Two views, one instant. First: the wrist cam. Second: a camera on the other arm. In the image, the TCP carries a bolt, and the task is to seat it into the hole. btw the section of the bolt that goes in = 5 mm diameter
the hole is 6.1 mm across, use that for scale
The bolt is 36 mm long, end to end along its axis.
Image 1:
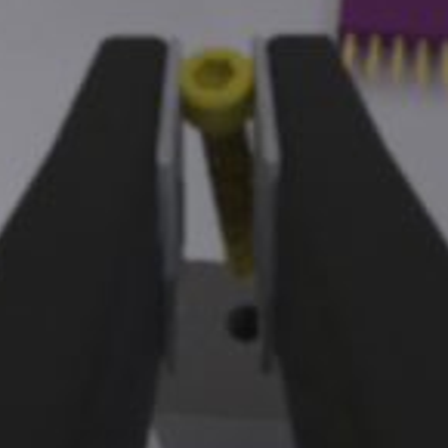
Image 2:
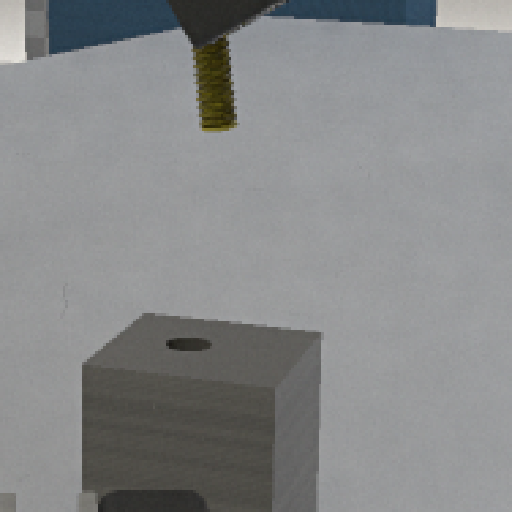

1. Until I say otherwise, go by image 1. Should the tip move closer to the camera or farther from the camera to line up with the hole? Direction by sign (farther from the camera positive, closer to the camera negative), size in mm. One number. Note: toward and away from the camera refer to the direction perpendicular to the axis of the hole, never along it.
3.4
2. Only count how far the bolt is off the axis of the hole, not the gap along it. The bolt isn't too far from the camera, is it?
No, it isn't.
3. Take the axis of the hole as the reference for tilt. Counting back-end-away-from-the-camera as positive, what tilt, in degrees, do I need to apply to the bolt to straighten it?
-6 degrees
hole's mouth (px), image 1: [246, 323]
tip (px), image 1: [247, 263]
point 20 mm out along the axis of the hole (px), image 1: [243, 267]
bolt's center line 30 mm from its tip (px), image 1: [220, 109]
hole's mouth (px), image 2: [188, 344]
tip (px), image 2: [218, 127]
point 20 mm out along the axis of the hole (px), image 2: [190, 194]
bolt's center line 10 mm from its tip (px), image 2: [210, 49]
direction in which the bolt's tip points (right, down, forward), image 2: [0.13, 0.96, 0.25]
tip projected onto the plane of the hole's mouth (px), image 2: [215, 345]
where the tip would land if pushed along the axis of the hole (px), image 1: [250, 344]
